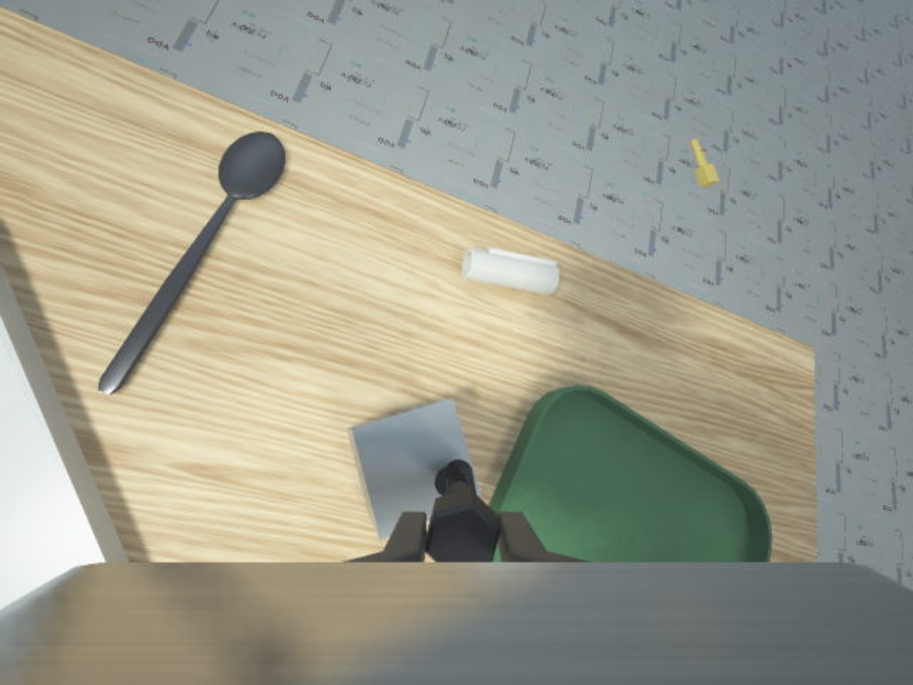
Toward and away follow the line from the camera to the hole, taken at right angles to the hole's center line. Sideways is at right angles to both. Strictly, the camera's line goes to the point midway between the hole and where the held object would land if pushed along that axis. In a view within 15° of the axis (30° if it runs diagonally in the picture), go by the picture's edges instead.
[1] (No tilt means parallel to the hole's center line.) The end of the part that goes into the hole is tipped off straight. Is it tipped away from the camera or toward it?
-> away

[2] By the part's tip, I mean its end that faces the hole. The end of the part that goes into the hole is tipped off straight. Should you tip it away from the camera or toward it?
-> toward

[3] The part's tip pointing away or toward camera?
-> away

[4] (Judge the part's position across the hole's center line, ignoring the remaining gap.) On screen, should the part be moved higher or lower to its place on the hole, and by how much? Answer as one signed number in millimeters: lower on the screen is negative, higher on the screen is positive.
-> -4.6 mm

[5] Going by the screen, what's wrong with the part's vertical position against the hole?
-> It's high

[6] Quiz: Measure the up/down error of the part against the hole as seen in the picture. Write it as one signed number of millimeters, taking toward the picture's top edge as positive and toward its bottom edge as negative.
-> +4.6 mm

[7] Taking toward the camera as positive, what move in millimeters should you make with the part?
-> 1.4 mm

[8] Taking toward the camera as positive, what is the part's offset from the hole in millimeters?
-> -1.4 mm

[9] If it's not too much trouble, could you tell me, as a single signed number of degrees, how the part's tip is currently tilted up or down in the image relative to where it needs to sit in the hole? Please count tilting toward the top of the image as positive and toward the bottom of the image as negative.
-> +17°
